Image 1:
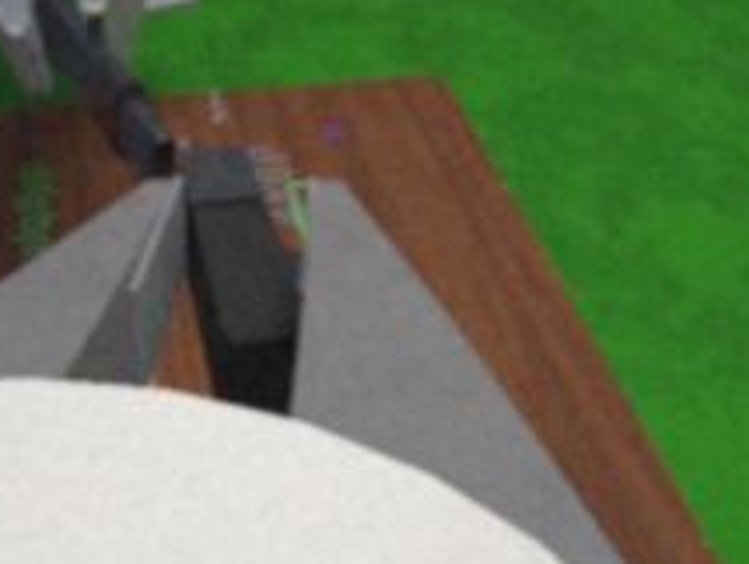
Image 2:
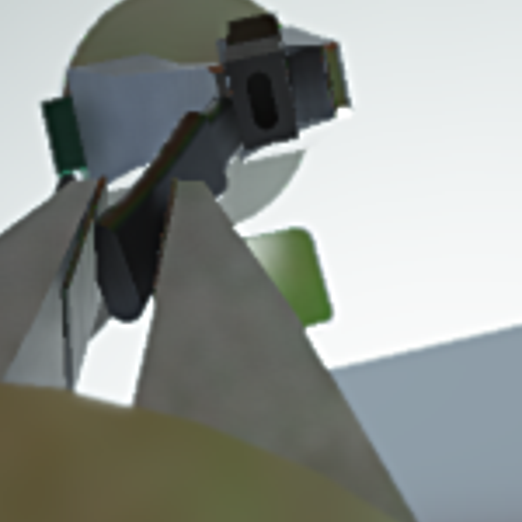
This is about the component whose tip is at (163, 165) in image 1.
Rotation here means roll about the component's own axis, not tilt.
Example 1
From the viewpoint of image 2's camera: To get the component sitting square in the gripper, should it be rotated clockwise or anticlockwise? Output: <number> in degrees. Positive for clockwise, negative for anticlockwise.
18
